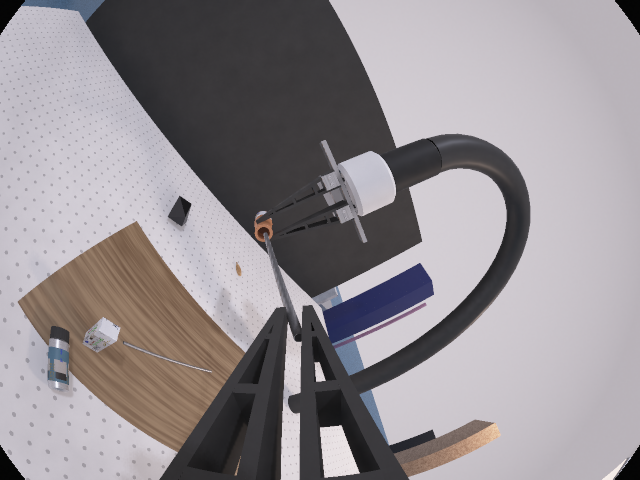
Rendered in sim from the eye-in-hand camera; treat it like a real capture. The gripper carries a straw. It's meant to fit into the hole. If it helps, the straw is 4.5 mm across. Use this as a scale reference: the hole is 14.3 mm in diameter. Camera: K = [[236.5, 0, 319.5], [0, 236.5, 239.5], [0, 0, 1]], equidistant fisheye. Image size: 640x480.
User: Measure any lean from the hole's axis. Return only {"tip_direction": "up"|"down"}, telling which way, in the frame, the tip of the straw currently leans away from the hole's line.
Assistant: {"tip_direction": "up"}

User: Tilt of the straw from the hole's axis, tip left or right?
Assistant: Left

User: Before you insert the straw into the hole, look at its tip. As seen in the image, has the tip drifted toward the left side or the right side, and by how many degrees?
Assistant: The left side, 3.0 degrees

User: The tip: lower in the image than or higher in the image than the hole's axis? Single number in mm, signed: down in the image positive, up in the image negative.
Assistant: -4.7

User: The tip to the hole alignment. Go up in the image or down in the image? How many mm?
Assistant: Down, 4.7 mm
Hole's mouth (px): [263, 233]
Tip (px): [265, 234]
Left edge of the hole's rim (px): [257, 233]
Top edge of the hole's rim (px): [263, 227]
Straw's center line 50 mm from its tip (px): [270, 249]
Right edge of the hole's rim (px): [269, 232]
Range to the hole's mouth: 27.1 cm
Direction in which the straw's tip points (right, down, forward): [-0.29, -0.26, 0.92]

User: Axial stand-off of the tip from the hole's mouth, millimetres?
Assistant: Unclear when looking along the axis: roughly 12 to 40 mm. A side view would help.
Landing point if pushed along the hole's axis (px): [265, 229]
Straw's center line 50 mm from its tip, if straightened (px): [266, 247]
